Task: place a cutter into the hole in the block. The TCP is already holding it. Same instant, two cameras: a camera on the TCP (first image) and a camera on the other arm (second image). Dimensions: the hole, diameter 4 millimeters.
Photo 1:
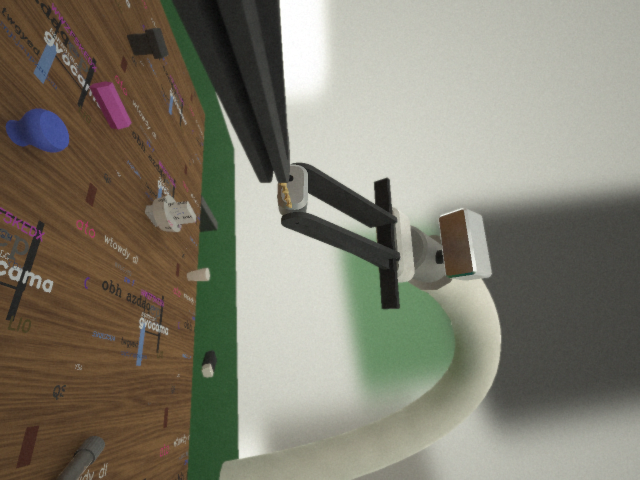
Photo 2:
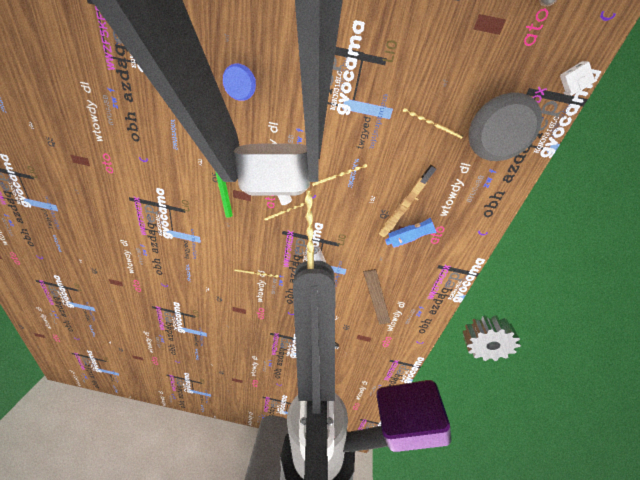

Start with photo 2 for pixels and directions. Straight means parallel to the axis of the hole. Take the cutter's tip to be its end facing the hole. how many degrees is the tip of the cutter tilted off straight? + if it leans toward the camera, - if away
+5°

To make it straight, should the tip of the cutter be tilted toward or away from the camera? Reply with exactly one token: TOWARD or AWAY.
AWAY

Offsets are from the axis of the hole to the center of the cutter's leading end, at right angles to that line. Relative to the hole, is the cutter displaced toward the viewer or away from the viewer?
Toward the viewer

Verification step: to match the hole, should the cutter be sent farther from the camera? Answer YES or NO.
YES

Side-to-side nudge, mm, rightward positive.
-16.5 mm

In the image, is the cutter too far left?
No
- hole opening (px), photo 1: (289, 178)
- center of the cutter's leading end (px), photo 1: (289, 206)
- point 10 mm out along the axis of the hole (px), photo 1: (289, 168)
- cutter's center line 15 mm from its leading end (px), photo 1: (285, 193)
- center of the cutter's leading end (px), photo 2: (308, 189)
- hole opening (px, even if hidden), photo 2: (267, 188)
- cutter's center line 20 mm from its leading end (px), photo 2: (309, 230)
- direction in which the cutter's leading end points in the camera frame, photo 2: [-0.01, -0.81, -0.59]
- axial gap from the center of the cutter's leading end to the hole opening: 0.3 mm
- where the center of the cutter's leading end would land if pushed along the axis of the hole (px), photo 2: (308, 188)
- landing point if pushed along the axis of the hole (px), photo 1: (289, 206)

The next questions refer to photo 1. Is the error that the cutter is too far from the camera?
No

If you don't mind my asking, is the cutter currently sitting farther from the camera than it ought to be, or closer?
closer
